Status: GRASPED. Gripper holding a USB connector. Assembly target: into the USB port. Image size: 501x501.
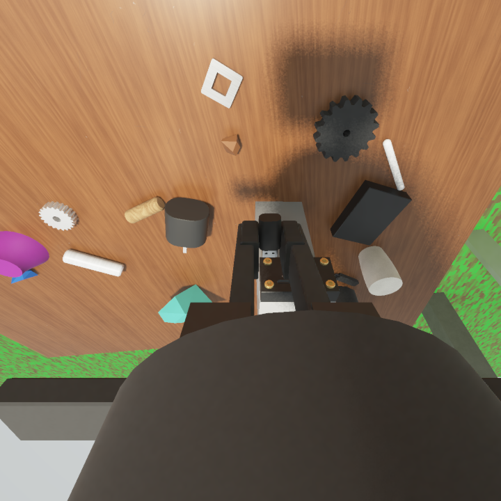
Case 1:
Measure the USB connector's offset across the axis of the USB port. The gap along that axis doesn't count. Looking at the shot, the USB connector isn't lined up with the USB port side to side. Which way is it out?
Left
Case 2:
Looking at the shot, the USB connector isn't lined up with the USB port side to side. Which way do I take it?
Right
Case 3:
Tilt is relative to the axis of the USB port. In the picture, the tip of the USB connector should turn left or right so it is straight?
left
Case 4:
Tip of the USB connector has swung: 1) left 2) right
2
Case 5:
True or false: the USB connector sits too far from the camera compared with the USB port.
False
